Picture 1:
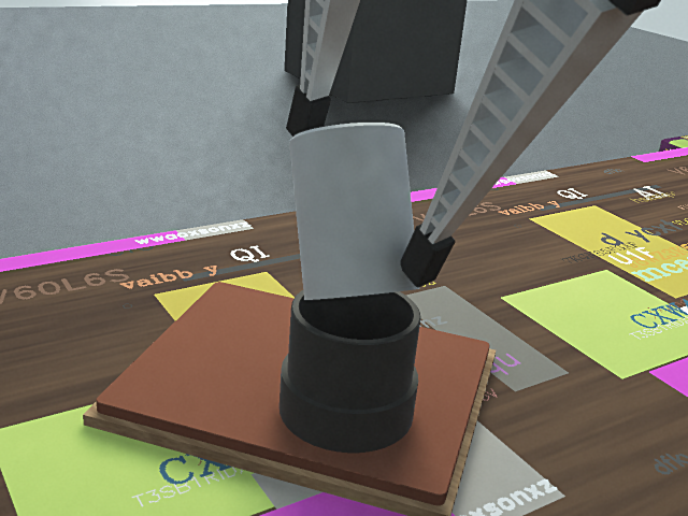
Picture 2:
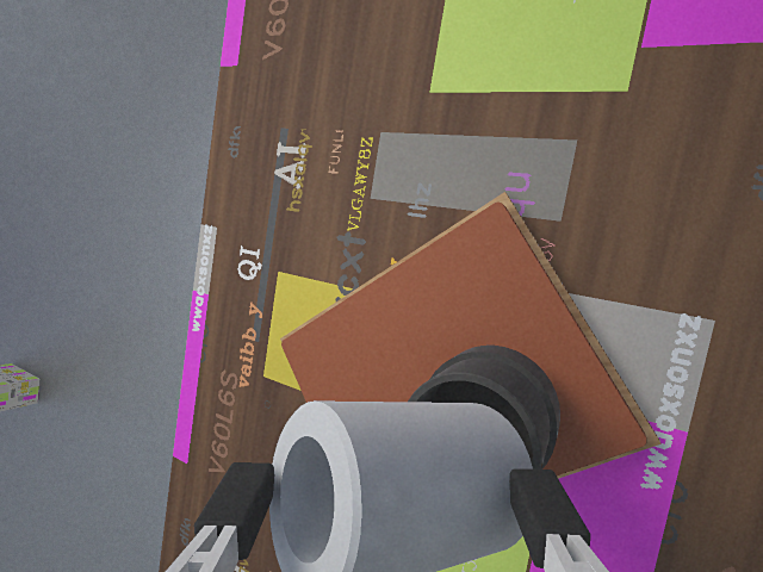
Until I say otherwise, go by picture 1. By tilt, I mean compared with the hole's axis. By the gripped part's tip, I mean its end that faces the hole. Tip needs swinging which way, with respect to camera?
Away from the camera.
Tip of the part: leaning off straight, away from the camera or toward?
Toward
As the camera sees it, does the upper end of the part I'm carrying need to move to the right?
Yes
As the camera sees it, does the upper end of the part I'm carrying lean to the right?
No
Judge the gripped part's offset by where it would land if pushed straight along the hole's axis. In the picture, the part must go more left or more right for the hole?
More left
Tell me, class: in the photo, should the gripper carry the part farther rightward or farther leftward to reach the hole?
It should carry it farther leftward.
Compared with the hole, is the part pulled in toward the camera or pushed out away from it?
Pulled in
